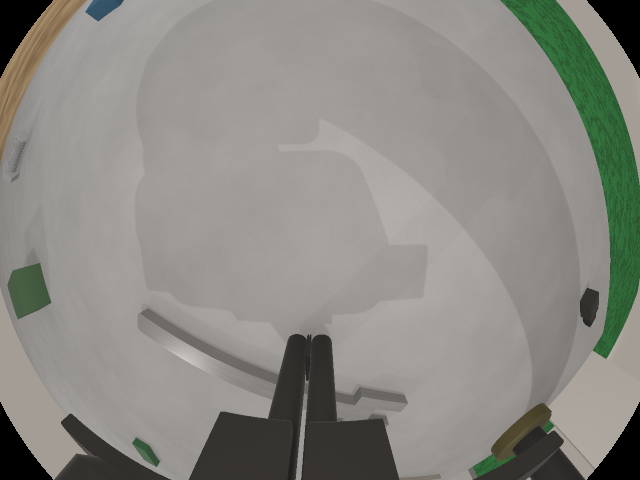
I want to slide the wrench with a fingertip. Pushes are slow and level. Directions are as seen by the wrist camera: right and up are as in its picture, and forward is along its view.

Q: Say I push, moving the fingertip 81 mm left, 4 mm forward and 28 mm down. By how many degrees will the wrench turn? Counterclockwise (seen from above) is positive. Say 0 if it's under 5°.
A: 20
